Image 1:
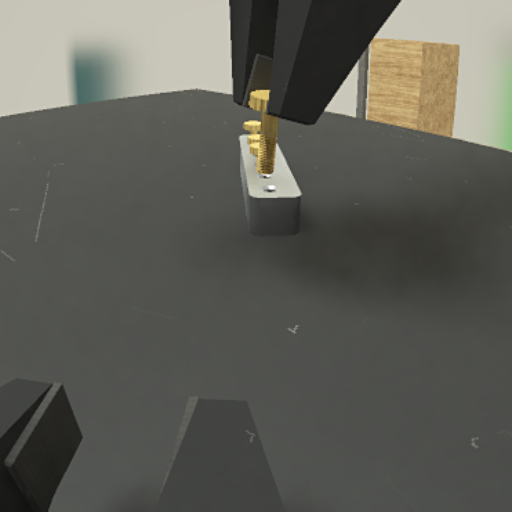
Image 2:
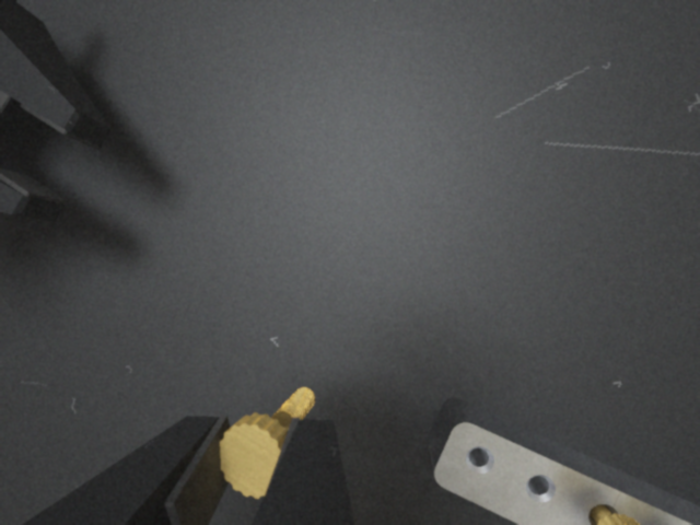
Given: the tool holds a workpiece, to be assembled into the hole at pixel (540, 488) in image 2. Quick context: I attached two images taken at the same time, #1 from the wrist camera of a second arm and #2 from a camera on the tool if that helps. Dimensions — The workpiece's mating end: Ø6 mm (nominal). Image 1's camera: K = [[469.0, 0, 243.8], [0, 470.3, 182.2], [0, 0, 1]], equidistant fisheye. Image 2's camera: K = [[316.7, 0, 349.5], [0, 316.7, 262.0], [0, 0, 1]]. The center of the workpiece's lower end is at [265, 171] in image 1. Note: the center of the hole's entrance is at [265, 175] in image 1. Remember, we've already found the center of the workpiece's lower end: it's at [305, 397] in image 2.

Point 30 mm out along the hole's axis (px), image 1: [266, 119]
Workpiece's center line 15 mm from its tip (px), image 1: [269, 129]
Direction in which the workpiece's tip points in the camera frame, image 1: [-0.07, 0.90, 0.42]
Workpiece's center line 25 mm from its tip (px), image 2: [255, 454]
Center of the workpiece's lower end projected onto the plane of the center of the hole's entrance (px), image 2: [326, 363]
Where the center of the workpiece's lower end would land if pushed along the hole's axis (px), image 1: [263, 245]

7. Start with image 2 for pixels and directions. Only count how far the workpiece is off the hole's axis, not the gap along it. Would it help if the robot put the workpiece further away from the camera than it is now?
Yes

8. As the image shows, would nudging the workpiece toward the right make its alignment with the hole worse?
No

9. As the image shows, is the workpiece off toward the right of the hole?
No

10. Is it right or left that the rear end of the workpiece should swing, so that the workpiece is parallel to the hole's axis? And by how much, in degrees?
Right, 7°

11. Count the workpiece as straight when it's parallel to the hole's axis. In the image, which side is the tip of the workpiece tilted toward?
Right
